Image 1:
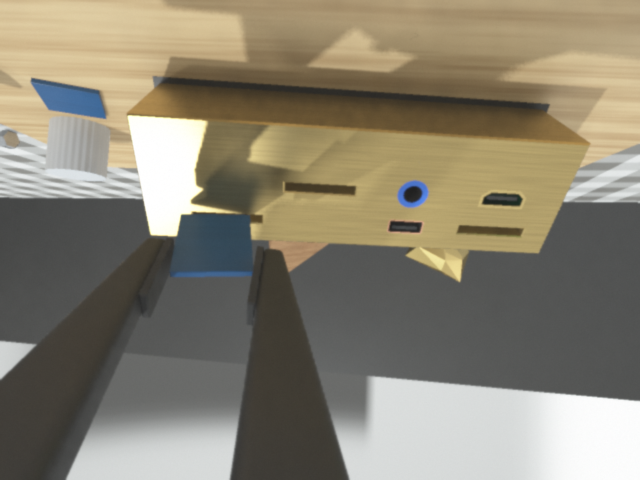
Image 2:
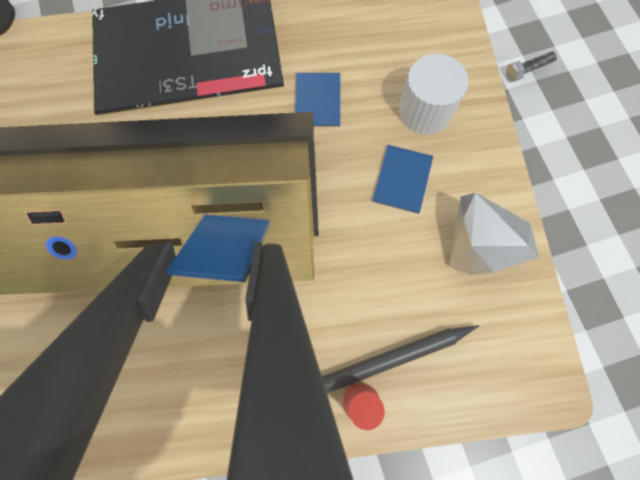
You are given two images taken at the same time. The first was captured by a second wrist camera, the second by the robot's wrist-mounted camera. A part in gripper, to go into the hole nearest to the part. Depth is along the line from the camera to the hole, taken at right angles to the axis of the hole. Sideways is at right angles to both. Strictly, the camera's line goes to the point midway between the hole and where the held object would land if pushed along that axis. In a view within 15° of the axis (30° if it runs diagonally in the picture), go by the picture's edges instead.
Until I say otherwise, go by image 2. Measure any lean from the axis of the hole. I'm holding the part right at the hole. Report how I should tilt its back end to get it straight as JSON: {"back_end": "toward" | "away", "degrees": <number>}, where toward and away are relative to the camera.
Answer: {"back_end": "toward", "degrees": 3}
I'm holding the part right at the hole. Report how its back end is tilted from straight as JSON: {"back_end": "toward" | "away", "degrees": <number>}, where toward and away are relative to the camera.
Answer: {"back_end": "away", "degrees": 3}
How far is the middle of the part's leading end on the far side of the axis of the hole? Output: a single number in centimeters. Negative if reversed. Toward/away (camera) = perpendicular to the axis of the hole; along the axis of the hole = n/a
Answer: 0.1
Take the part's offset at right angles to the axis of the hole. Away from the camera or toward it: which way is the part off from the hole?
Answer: away
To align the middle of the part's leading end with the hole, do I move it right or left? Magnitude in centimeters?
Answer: left, 0.4 cm
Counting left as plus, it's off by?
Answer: -4 mm
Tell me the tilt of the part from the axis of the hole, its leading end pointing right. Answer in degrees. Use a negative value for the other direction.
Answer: 8
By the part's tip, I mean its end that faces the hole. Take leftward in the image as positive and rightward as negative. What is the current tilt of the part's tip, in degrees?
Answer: -8°
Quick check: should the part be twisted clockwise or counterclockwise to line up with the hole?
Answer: counterclockwise
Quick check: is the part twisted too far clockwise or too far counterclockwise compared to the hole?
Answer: clockwise
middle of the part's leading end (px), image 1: (215, 216)
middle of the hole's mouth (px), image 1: (227, 217)
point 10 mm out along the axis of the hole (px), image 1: (222, 233)
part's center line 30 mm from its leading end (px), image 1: (212, 270)
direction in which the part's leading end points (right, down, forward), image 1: [-0.17, -0.58, 0.79]
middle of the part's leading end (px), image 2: (237, 219)
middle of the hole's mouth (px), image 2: (228, 208)
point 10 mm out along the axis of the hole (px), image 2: (223, 223)
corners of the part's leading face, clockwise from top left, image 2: (204, 214), (269, 219), (270, 224), (205, 219)
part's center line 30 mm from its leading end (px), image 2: (208, 272)
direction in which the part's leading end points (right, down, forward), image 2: [0.13, -0.57, 0.81]
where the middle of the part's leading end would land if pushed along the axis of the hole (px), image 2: (238, 214)
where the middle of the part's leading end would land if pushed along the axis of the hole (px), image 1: (217, 211)
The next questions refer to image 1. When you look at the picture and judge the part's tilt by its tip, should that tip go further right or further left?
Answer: The tip should go further right.
